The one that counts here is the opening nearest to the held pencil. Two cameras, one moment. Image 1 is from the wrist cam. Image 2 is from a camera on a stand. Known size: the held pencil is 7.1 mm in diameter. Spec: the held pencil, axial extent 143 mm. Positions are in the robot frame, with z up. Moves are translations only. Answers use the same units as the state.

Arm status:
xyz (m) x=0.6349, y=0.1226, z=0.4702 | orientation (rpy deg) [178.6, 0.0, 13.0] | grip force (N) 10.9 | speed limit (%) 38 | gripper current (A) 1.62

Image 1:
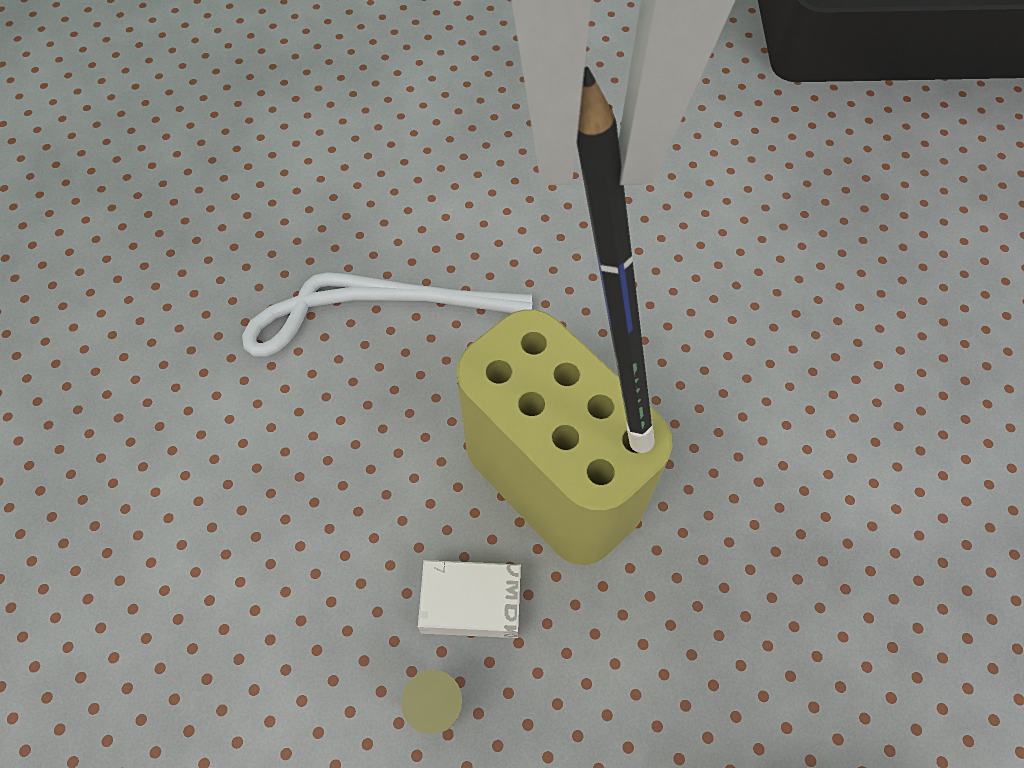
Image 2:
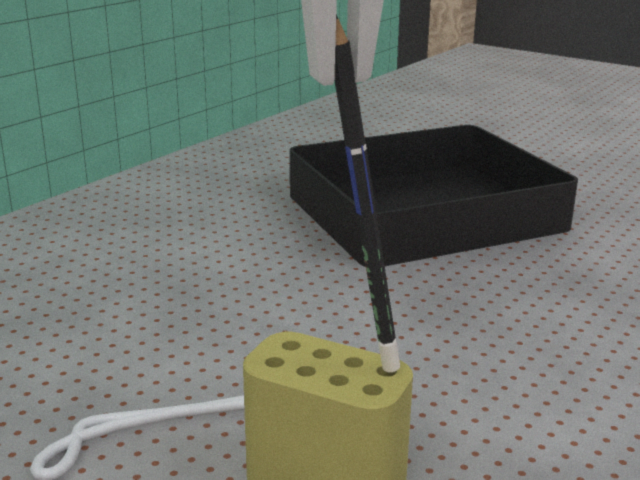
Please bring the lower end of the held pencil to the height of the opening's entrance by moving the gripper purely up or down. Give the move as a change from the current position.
x=0.0000, y=0.0000, z=-0.0017
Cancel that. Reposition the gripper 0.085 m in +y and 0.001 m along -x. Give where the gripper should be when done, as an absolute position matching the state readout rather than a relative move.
x=0.6339, y=0.2076, z=0.4702
